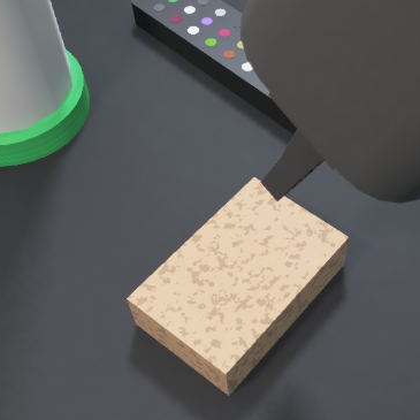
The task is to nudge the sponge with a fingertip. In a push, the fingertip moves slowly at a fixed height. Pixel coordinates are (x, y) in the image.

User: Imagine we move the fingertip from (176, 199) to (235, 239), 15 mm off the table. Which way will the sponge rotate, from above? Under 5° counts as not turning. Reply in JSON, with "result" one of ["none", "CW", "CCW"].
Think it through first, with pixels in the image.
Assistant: In the image, it goes mostly right.
The center of mass is at (242, 280).
The push's line passes above the center of mass.
Pushing right, above the center of mass, turns it clockwise.
Answer: {"result": "CW"}
